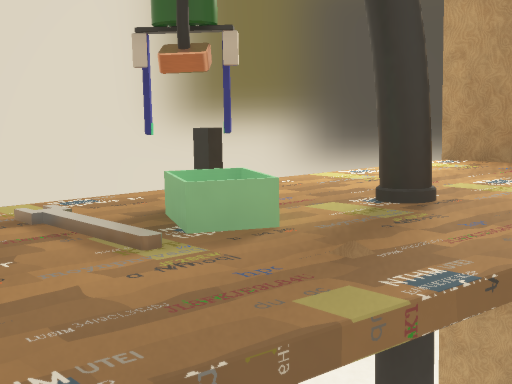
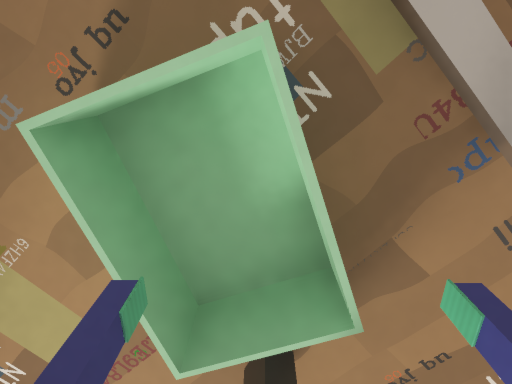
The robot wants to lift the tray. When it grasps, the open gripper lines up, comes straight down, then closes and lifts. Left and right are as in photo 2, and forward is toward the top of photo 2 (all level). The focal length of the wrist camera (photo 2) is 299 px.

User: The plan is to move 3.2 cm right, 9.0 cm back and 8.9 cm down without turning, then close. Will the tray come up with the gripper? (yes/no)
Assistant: no

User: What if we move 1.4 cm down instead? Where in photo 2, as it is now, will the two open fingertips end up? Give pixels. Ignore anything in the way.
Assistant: (160, 263) and (418, 265)

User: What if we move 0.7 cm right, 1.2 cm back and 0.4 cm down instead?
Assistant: (176, 313) and (451, 315)

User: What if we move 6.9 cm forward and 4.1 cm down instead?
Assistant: (162, 52) and (419, 51)

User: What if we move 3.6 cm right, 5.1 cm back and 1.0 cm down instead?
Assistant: (263, 380) and (493, 383)
